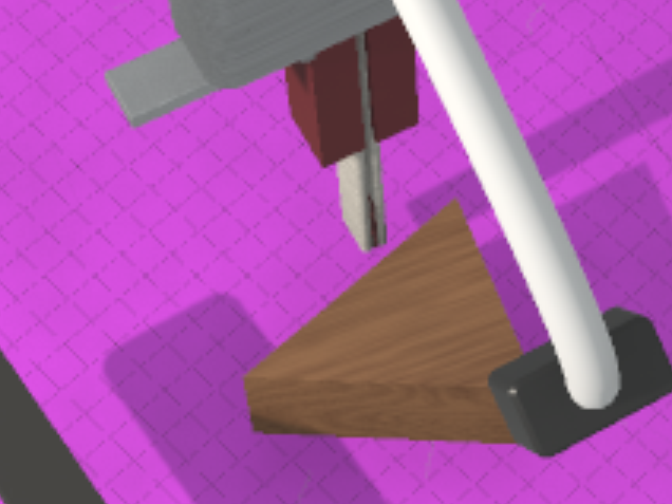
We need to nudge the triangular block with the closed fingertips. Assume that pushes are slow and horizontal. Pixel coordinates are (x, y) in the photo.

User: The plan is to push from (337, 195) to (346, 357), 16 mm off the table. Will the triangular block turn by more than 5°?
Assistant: Yes
